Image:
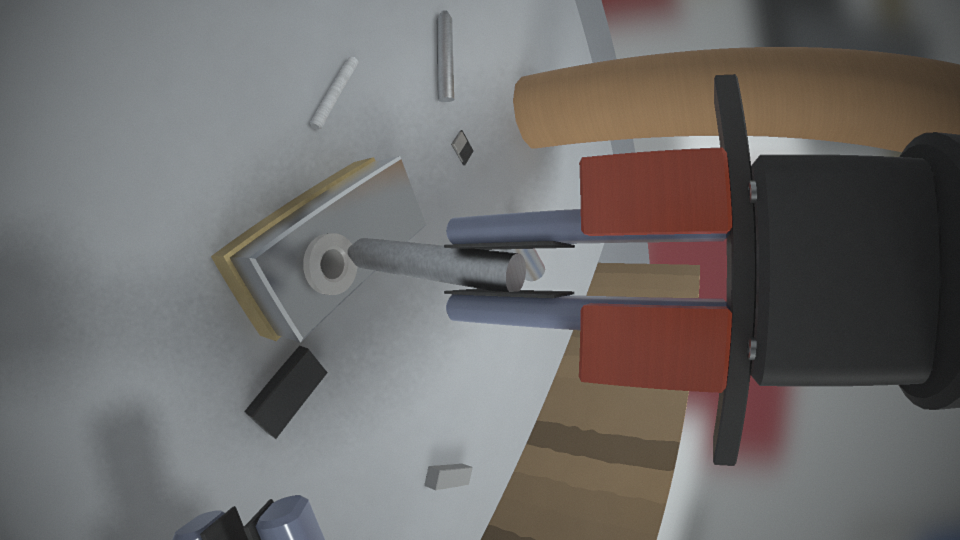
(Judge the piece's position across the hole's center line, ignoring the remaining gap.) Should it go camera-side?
Yes.

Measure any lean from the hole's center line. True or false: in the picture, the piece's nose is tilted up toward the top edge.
True

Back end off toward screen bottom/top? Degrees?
Toward screen bottom, 5°

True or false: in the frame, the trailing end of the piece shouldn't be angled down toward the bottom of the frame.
True

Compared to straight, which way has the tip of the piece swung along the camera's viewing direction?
Away from the camera

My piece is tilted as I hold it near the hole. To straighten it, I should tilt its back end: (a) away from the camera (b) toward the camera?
a

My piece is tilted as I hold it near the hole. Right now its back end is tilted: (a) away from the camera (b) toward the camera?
b

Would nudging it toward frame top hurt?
Yes

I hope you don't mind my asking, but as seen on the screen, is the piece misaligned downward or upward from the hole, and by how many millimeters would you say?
Upward, 5 mm

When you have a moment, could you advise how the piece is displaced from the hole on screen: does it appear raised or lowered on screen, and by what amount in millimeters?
Raised, 5 mm
